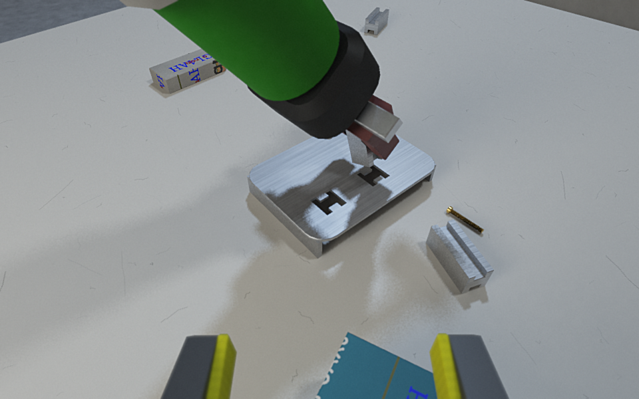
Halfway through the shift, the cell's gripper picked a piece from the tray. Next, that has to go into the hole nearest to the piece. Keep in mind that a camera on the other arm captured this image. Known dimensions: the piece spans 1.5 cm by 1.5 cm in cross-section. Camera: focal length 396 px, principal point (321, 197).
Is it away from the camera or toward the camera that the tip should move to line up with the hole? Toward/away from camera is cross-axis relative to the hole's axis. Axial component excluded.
toward

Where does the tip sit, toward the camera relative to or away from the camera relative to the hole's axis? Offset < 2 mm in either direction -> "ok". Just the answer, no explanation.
away

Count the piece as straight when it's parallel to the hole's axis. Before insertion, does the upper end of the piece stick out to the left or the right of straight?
left

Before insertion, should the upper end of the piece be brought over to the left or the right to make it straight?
right

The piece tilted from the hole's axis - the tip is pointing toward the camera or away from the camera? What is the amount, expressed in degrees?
toward, 13.8 degrees

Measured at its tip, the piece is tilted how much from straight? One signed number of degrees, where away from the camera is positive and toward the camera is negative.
-13.8°

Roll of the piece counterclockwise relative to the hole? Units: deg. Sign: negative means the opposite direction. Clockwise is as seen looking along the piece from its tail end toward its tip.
+2.1
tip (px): (369, 160)
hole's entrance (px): (372, 174)
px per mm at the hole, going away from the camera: 1.1
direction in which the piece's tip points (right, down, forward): [0.22, 0.85, 0.48]
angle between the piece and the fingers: 44.0 degrees

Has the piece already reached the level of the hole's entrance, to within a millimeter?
no
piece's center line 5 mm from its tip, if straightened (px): (369, 154)
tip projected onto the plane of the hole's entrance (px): (367, 170)
